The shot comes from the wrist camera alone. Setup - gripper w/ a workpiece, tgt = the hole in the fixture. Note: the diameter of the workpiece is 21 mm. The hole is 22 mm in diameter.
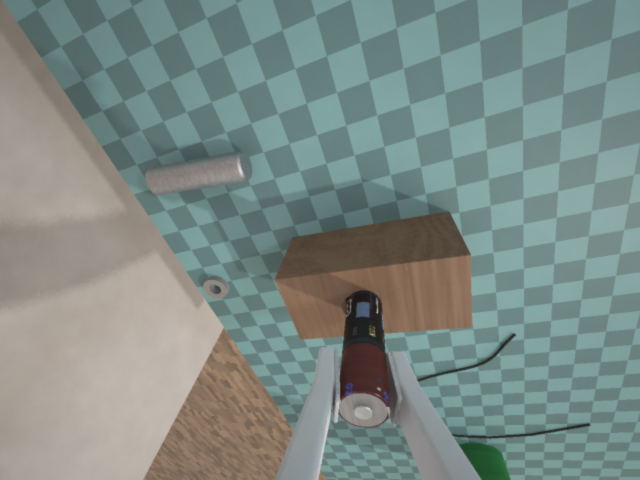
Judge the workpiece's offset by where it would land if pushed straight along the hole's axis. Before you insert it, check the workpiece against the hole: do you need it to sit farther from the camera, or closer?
Farther
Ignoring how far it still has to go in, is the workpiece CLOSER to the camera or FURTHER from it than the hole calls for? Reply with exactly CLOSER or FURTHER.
CLOSER
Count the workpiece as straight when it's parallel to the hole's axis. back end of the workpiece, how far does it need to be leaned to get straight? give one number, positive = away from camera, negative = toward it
+8°
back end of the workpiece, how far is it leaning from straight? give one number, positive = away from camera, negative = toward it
-8°
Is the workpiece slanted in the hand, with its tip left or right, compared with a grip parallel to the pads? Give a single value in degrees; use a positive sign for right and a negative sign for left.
7
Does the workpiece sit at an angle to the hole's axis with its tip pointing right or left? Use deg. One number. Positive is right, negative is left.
0
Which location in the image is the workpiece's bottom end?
(364, 304)
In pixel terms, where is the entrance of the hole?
(359, 307)
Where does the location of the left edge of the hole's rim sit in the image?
(341, 306)
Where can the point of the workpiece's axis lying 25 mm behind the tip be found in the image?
(363, 332)
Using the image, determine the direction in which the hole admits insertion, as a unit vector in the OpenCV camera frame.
[0.14, -0.52, 0.84]
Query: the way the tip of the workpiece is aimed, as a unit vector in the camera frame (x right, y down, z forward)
[0.14, -0.40, 0.91]
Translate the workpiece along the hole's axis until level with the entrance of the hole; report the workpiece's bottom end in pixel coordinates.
(364, 303)
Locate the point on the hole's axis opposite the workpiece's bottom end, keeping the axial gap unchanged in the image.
(359, 309)
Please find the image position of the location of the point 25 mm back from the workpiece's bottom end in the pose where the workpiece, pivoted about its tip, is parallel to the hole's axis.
(363, 337)
